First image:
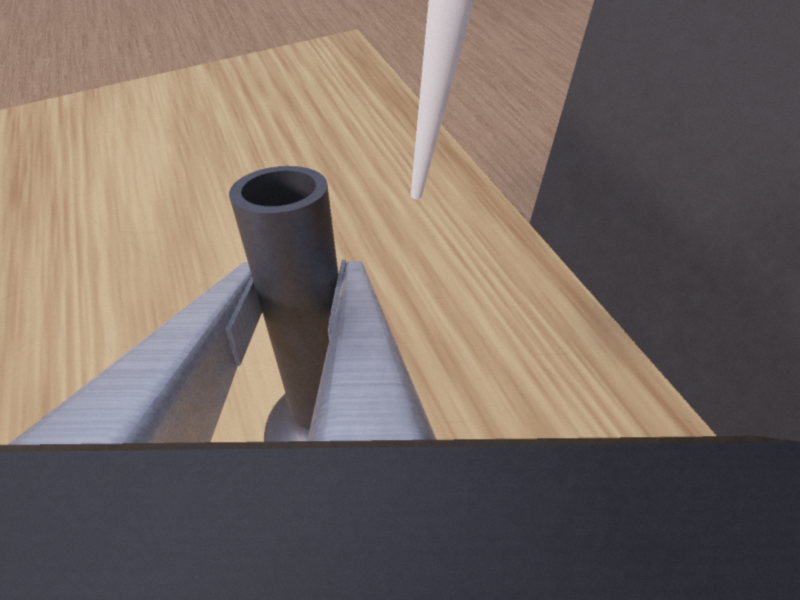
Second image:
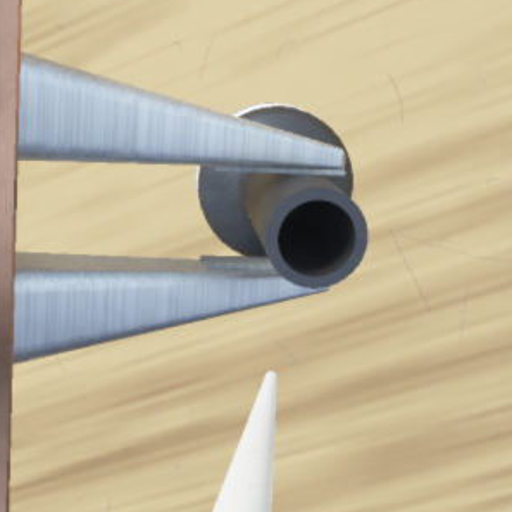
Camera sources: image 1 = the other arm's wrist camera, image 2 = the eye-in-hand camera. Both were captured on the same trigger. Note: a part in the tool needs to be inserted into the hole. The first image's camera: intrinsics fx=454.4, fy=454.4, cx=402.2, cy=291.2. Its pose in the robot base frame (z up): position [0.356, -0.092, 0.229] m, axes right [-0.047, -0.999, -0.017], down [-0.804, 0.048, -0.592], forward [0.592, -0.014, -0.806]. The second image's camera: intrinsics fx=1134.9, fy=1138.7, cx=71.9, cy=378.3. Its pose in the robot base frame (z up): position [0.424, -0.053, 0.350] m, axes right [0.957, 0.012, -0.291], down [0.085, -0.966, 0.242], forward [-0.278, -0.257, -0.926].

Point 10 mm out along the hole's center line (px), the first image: (265, 121)
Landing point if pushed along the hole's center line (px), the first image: (416, 202)
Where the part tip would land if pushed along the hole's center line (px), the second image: (270, 374)
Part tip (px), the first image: (416, 195)
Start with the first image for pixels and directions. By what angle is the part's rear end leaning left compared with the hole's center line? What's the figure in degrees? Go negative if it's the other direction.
-6
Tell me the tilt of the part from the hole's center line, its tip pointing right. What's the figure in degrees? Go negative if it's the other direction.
-6
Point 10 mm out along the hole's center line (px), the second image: (325, 250)
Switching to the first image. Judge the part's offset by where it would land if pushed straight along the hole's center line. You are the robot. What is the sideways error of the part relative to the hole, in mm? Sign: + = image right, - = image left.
+19.9 mm
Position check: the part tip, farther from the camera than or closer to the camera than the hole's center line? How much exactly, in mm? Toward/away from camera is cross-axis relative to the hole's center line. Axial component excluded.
Closer, 7.4 mm
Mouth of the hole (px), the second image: (316, 238)
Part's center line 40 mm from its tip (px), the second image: (244, 505)
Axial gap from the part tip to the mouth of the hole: 1.1 mm
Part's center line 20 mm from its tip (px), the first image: (442, 49)
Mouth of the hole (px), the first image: (278, 187)
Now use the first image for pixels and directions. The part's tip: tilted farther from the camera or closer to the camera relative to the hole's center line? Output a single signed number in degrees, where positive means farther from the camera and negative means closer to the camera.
+10
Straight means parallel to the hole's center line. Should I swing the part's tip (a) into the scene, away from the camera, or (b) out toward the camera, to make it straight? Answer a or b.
b
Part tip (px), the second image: (271, 376)
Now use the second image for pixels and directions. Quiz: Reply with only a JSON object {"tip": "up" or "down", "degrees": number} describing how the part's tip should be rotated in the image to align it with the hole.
{"tip": "down", "degrees": 7}
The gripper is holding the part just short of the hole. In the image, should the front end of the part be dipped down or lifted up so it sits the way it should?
down
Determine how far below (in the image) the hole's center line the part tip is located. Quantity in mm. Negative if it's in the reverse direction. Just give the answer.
+20.5
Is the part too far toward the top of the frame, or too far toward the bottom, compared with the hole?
Too far toward the bottom
